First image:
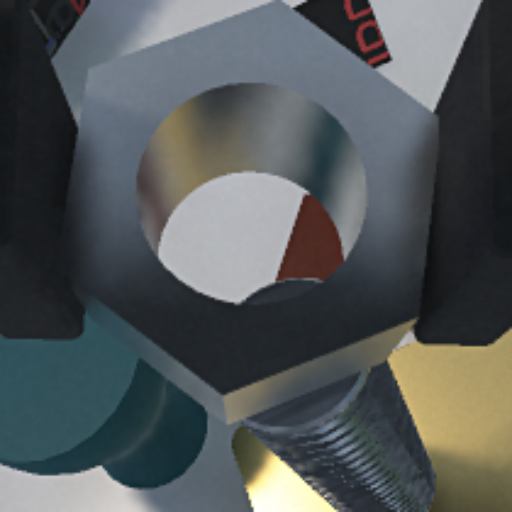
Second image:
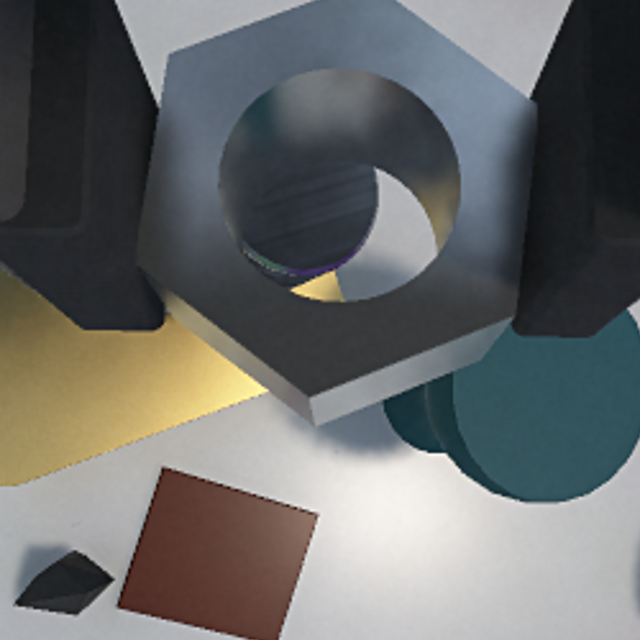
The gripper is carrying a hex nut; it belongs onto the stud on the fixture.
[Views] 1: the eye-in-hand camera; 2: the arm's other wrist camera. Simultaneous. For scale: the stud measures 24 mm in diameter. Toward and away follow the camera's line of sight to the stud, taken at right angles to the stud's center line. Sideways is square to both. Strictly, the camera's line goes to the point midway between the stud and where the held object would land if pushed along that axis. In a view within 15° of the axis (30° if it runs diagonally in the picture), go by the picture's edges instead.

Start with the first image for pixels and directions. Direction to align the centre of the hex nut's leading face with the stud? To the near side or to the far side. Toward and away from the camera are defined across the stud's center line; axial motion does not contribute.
Near side
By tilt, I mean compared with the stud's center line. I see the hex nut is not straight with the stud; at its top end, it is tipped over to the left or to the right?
It is tipped to the right.
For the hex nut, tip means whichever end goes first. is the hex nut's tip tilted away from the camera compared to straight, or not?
yes
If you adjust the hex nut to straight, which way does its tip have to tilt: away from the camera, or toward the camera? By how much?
Toward the camera, 18.6 degrees
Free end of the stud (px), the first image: (288, 351)
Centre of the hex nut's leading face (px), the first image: (250, 260)
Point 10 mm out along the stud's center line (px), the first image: (265, 320)
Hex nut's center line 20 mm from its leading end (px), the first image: (251, 193)
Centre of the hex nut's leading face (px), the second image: (339, 254)
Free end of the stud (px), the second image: (300, 186)
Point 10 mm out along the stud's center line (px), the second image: (324, 166)
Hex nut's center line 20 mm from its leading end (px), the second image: (340, 184)
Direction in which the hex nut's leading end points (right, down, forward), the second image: [-0.03, 0.10, 0.99]
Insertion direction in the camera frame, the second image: [-0.35, -0.07, 0.93]
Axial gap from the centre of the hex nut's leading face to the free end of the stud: 0.80 cm
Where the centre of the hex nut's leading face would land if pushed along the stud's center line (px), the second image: (319, 264)
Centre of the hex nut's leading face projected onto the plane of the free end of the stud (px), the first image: (269, 289)
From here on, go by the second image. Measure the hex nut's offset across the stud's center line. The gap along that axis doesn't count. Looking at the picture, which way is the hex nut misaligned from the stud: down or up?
Down
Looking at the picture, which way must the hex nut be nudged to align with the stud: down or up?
Up
